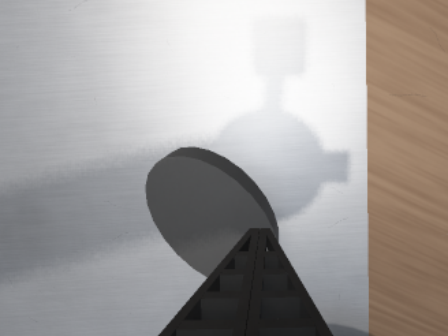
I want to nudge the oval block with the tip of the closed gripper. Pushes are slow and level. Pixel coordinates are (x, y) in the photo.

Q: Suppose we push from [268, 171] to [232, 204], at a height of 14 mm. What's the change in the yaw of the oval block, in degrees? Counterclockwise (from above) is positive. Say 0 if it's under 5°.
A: 0
